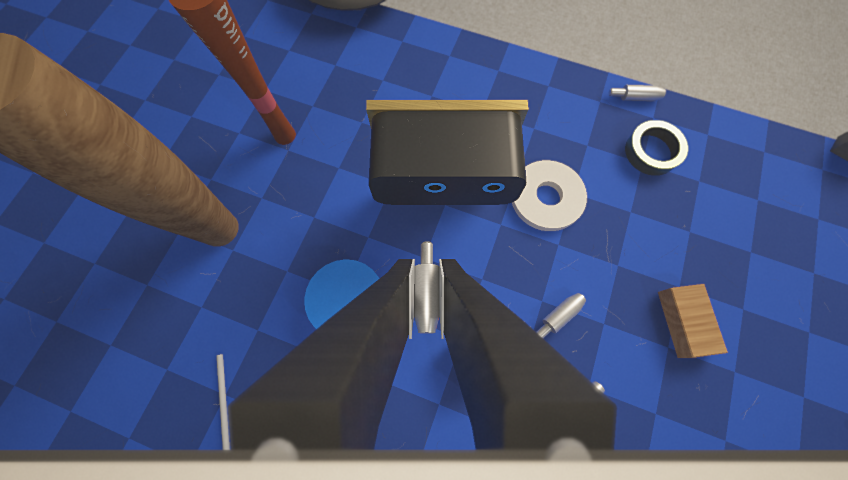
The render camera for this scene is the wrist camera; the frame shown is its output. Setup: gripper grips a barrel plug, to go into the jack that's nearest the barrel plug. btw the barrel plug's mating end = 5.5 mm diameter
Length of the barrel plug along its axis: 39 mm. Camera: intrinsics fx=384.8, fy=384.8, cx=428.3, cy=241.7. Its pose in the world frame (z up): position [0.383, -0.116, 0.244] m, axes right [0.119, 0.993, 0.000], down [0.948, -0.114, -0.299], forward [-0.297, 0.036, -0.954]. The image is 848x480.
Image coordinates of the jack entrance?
x=435, y=187
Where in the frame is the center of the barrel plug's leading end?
x=426, y=242
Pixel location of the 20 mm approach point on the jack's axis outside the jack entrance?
x=435, y=227
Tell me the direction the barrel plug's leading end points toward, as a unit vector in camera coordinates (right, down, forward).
[0.00, -0.95, 0.30]
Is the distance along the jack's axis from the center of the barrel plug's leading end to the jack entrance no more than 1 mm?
no
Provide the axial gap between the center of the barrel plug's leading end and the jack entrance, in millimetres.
27.5
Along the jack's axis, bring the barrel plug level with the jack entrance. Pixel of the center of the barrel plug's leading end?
x=427, y=186
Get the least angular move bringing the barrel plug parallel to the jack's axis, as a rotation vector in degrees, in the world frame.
[0, 0, 0]
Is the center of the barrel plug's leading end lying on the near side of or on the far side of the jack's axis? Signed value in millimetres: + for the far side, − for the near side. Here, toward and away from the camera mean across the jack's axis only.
-1.6
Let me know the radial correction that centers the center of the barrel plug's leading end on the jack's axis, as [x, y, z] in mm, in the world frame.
[0.4, 3.7, -1.5]
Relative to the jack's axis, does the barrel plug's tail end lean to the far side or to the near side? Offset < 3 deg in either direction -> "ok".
ok
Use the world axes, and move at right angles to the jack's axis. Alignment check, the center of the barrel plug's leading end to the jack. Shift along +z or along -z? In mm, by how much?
1.5 mm -z
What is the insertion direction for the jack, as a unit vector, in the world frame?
[-0.99, 0.12, 0.00]
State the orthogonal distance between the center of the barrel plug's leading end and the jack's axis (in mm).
4.1
